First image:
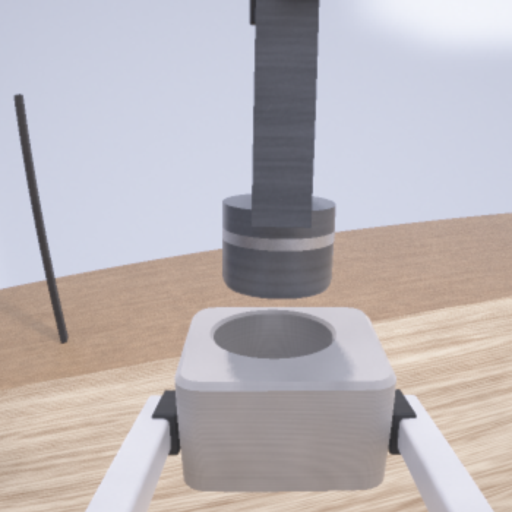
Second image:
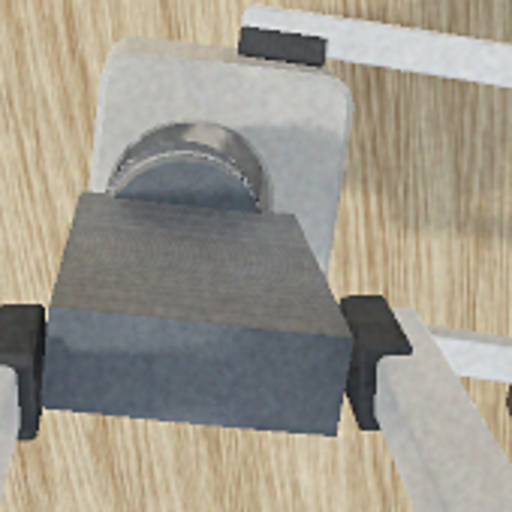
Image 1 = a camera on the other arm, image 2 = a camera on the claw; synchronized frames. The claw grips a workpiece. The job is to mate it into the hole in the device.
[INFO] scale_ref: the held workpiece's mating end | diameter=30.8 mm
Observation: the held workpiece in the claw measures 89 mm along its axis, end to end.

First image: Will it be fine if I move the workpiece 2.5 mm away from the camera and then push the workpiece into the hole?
Not yet. That move goes the wrong way. Move the workpiece 2.5 mm towards the camera. Then guide it straight in.
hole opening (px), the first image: (273, 331)
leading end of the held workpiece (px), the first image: (277, 282)
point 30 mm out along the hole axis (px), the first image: (273, 229)
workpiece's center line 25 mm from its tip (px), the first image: (279, 195)
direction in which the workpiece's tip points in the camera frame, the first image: [-0.02, 0.91, 0.41]
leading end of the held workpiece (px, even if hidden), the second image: (180, 213)
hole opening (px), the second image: (190, 202)
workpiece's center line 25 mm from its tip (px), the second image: (184, 246)
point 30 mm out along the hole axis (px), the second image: (194, 241)
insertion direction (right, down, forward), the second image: [-0.01, -0.26, 0.97]
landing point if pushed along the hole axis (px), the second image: (179, 196)
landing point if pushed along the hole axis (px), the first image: (276, 328)

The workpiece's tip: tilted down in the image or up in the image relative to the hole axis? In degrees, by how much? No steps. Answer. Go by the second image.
1° down
